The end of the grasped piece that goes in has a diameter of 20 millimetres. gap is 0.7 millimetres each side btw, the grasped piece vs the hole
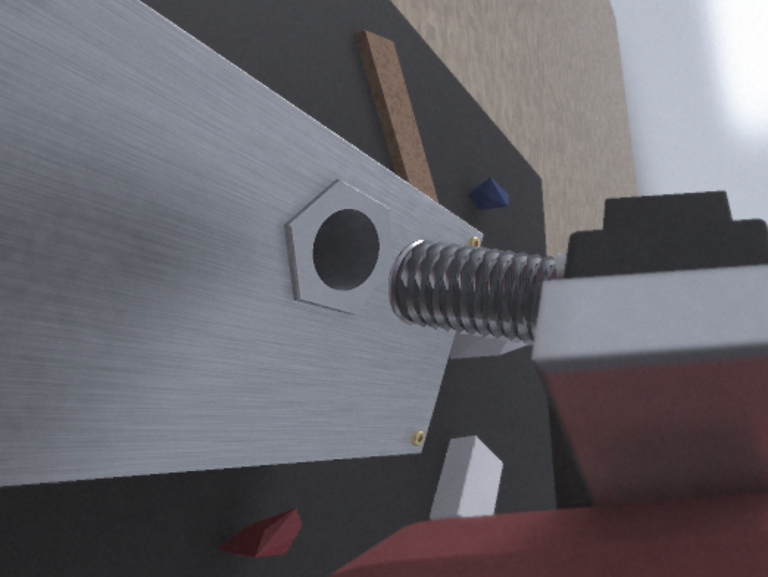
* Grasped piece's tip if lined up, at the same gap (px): (450, 266)
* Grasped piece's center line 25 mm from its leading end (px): (517, 297)
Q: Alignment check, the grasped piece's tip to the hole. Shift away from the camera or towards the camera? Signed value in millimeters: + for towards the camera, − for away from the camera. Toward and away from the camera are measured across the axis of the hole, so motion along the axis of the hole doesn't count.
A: -11.4
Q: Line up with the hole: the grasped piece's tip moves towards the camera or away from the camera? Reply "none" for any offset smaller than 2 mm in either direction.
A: Away
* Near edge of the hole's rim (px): (313, 243)
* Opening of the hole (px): (348, 250)
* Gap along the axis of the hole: 29.6 mm
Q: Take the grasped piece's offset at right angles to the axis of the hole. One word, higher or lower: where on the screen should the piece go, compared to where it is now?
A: higher
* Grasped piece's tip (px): (416, 281)
